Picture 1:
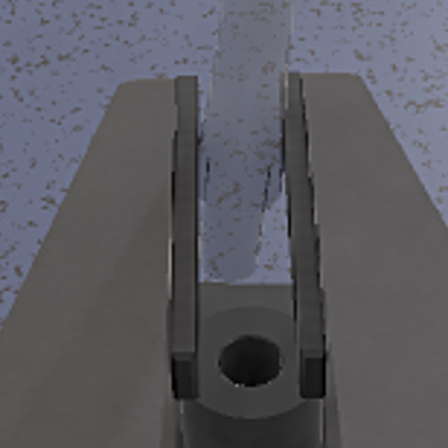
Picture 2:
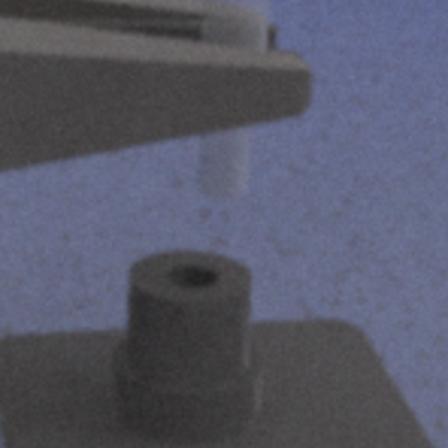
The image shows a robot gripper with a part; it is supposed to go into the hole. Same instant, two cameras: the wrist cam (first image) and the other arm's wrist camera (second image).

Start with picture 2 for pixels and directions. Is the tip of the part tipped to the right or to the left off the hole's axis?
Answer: left

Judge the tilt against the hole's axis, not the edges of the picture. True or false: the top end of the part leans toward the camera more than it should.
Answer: True

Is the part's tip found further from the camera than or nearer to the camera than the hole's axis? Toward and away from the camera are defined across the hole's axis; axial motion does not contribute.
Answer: further

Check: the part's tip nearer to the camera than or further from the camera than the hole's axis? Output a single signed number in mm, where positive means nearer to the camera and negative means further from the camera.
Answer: -3.2
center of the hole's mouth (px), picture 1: [250, 360]
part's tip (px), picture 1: [227, 261]
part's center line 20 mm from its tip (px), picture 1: [243, 124]
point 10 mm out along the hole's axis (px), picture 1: [248, 300]
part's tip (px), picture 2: [220, 186]
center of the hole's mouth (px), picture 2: [190, 275]
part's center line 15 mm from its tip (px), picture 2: [230, 84]
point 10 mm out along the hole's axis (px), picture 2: [193, 207]
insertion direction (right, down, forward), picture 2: [-0.06, 0.89, 0.46]
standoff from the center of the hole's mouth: 11.9 mm
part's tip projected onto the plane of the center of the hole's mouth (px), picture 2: [216, 267]
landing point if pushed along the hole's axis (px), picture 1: [230, 333]

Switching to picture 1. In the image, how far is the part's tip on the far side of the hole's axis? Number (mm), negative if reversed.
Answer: 4.2

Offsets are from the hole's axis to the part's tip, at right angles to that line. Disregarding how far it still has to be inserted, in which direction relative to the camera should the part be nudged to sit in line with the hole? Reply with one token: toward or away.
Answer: toward

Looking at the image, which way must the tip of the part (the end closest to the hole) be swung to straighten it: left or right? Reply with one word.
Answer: right
